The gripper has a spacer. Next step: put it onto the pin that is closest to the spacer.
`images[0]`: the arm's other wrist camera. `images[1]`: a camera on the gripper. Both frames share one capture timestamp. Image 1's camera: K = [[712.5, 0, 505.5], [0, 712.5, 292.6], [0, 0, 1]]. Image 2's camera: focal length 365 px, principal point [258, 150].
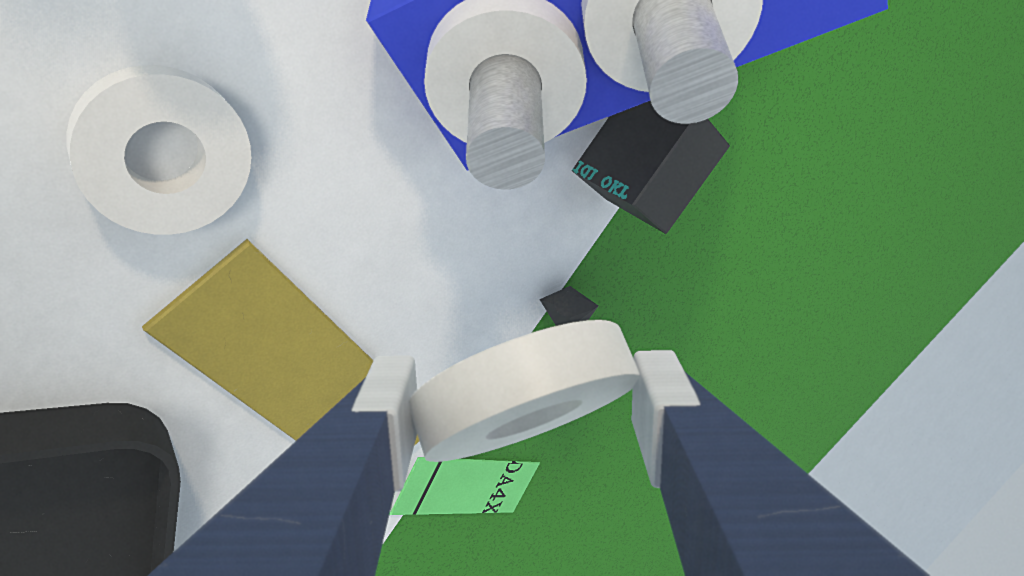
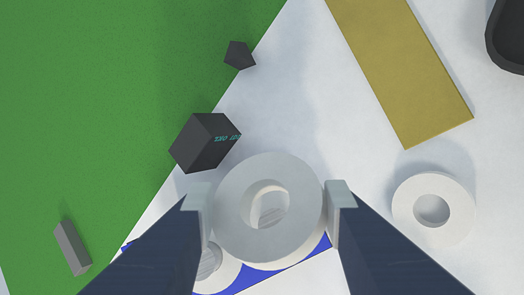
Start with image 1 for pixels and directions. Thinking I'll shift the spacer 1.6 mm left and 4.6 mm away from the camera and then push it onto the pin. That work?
Not yet. That move goes the wrong way. Swing the spacer's tail end 20° left and 21° toward the camera, pivoting on its leading end. Shift the spacer 1.6 mm left and 4.6 mm toward the camera. Then slide it straight on.
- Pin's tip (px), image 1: [505, 159]
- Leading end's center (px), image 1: [515, 368]
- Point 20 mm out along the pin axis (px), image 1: [505, 225]
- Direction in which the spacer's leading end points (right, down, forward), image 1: [-0.34, -0.88, 0.32]
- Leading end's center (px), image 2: [273, 213]
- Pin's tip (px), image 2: [275, 225]
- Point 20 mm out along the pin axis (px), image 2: [276, 226]
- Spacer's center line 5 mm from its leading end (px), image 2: [268, 208]
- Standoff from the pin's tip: 50.2 mm
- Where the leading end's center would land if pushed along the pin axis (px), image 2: [272, 215]
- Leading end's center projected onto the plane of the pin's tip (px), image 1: [512, 176]

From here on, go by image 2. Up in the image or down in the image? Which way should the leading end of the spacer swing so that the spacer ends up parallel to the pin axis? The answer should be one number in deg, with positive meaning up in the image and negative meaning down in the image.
20
